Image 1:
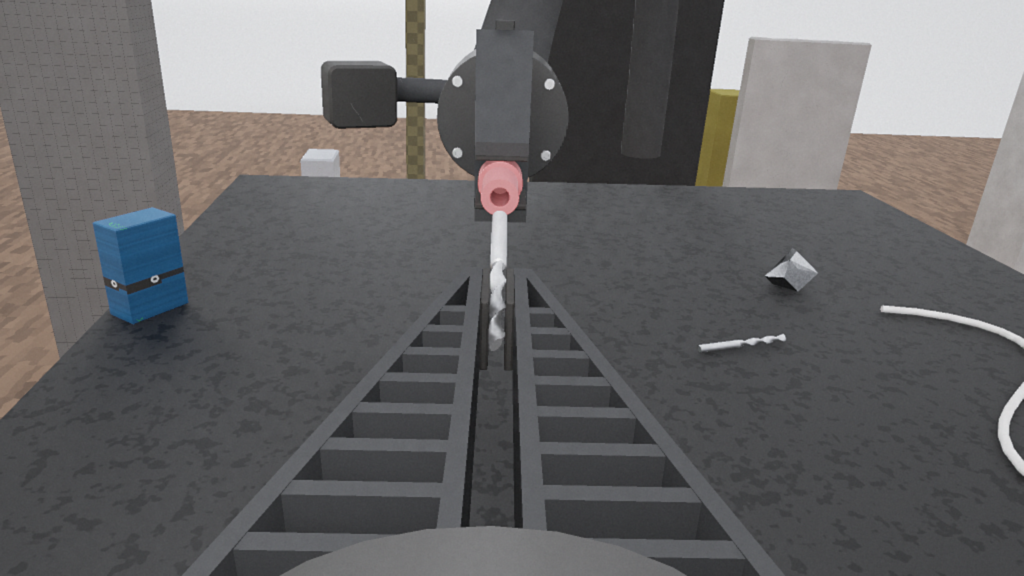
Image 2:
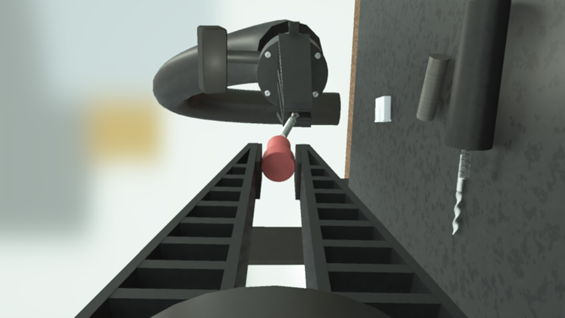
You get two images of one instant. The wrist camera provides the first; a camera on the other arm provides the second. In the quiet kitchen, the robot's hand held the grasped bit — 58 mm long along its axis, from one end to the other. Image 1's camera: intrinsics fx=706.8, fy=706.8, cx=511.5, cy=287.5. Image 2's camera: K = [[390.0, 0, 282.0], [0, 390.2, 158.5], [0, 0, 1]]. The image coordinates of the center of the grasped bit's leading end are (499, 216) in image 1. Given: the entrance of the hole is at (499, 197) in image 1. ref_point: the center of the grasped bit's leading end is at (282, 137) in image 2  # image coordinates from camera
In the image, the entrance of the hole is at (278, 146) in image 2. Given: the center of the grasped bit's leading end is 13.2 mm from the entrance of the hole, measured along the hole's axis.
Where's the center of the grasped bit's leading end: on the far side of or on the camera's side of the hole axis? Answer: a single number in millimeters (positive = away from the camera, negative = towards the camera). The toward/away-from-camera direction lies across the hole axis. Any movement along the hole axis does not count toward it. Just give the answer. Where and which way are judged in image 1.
1.8

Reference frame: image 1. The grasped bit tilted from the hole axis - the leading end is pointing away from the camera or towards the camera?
Towards

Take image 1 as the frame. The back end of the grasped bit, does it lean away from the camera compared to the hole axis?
Yes
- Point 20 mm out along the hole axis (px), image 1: (499, 217)
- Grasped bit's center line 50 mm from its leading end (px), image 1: (496, 322)
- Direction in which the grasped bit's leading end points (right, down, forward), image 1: [0.00, -0.59, 0.81]
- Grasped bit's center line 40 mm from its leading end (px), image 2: (296, 114)
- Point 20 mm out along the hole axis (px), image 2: (279, 132)
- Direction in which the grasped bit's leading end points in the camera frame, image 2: [-0.21, 0.40, -0.89]
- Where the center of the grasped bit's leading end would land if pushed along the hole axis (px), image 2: (282, 146)
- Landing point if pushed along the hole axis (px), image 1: (500, 203)
